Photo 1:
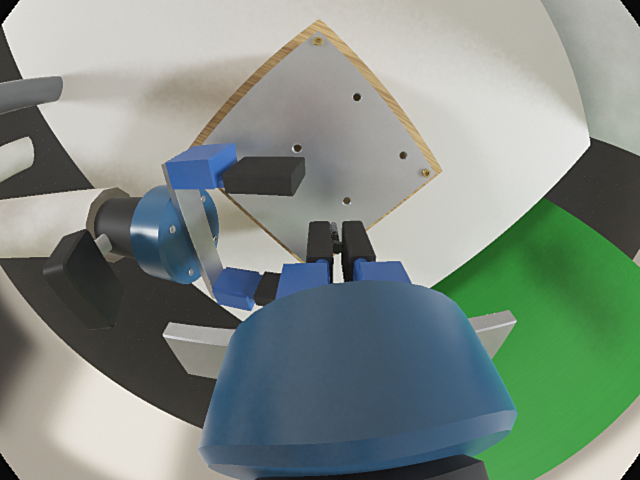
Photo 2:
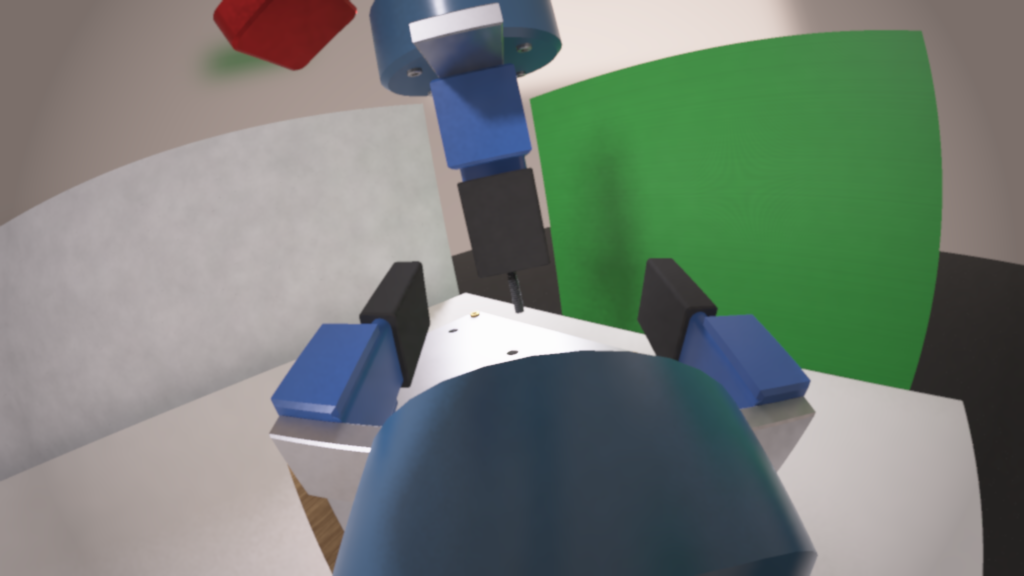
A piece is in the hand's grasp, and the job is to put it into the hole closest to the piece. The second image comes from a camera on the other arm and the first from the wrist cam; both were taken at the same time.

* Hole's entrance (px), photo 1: [346, 201]
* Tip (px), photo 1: [333, 224]
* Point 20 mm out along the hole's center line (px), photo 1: [351, 212]
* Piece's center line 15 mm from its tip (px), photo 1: [335, 236]
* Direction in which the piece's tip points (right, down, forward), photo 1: [-0.01, -0.46, 0.89]
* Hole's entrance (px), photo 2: [512, 352]
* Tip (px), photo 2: [519, 311]
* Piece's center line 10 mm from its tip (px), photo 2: [514, 288]
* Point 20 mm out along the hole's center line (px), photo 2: [504, 310]
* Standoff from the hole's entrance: 22.3 mm
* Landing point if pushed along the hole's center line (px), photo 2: [528, 361]
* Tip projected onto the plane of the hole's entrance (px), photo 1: [330, 210]
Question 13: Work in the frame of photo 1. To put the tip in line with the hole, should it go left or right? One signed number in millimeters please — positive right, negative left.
12.0
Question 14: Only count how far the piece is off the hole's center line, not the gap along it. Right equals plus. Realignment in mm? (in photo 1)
12.0 mm
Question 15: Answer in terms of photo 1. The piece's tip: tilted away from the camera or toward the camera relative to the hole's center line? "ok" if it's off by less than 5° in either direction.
ok
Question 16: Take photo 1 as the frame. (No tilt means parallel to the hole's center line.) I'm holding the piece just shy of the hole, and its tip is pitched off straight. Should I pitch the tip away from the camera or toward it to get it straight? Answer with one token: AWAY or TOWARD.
TOWARD
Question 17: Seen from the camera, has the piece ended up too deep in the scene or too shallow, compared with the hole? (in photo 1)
Too deep
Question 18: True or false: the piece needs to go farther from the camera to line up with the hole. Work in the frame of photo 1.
False
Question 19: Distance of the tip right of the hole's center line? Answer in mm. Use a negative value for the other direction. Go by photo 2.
5.9
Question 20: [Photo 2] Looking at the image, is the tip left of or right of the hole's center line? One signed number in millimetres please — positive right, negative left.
5.9
